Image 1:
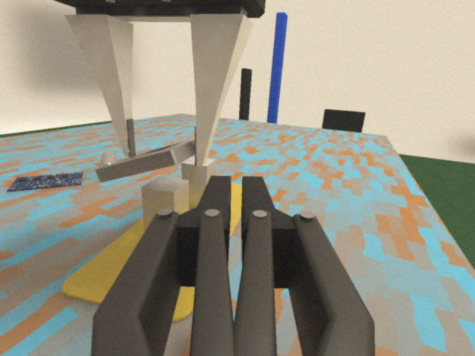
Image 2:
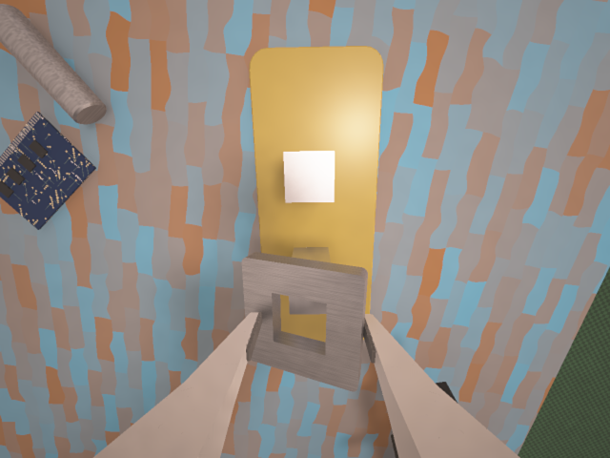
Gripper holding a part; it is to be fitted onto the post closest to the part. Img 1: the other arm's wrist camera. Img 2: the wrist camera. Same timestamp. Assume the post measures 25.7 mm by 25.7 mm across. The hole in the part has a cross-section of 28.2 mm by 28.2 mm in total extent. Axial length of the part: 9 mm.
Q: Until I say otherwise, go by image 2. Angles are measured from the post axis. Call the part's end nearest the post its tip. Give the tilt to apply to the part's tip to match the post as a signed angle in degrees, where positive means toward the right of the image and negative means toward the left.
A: -20°
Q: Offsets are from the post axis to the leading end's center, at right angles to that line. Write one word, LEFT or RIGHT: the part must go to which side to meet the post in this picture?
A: RIGHT
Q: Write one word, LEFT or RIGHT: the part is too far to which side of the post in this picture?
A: LEFT
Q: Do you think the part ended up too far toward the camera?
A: No
